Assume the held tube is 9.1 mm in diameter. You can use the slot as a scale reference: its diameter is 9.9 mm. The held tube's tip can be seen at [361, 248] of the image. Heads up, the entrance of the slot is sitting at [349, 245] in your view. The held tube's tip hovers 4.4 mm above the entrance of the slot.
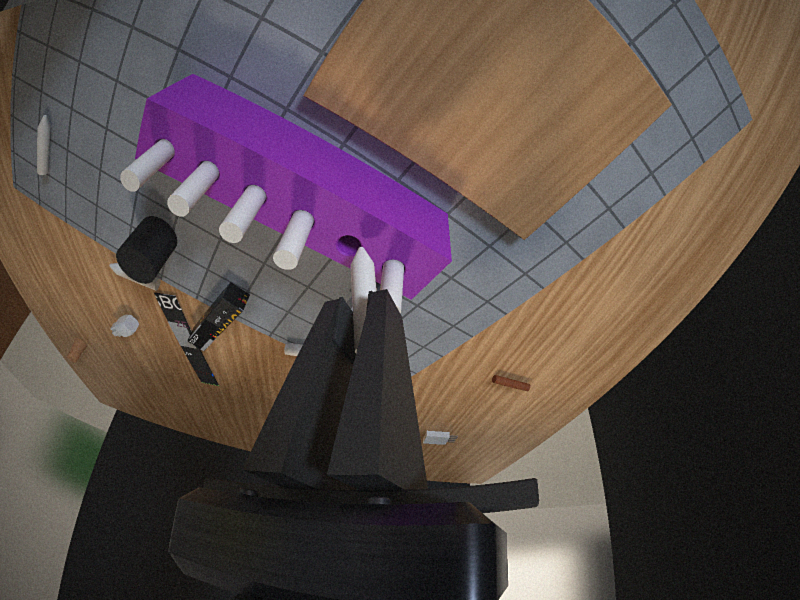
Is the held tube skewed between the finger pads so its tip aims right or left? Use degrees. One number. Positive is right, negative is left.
-5
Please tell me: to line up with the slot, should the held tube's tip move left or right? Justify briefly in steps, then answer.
Tip at [361, 248], slot at [349, 245]
Gap along the axis ≈ 4.4 mm
Pushed straight in, it lands at [362, 242]
Its miss has a component of 12.4 px right
Scale that way ≈ 2.45 px/mm
Offset = 12.4 / 2.45 = 5.1 mm
Answer: Left
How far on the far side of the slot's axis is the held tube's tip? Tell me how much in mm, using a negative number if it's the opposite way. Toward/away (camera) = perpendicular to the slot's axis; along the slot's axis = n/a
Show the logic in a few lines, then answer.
Tip at [361, 248], slot at [349, 245]
Gap along the axis ≈ 4.4 mm
Pushed straight in, it lands at [362, 242]
Its miss has a component of 6.9 px to the near side
Scale that way ≈ 1.9 px/mm
Offset = 6.9 / 1.9 = 3.6 mm
Answer: -3.6
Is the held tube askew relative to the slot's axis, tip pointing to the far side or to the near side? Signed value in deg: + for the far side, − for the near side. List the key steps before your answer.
Tip at [361, 248]
20 mm back along its center line: [364, 291]
If it were straight, that would be at [354, 283]
The difference has a component of 7.0 px to the far side
At about 1.94 px/mm, that's 7.0 / 1.94 = 3.6 mm
Its tail end leans asin(3.6 / 20) = 10° that way, so its tip points to the near side
Answer: -10
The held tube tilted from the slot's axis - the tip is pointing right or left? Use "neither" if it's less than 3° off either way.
Left
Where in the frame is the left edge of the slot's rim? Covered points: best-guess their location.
[337, 243]
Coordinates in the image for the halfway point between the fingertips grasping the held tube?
[364, 307]
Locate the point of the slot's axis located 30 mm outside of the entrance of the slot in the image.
[336, 298]
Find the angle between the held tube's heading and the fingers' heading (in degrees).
13°
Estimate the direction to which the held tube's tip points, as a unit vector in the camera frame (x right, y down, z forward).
[-0.10, -0.85, 0.52]
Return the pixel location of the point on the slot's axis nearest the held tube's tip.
[347, 252]
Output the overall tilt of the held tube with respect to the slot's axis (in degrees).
16°
